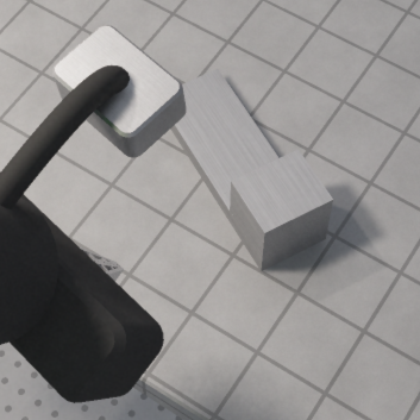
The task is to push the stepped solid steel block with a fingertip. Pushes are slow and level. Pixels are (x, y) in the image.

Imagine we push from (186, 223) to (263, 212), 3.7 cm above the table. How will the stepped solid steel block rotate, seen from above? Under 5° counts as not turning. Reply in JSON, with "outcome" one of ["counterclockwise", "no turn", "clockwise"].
{"outcome": "counterclockwise"}
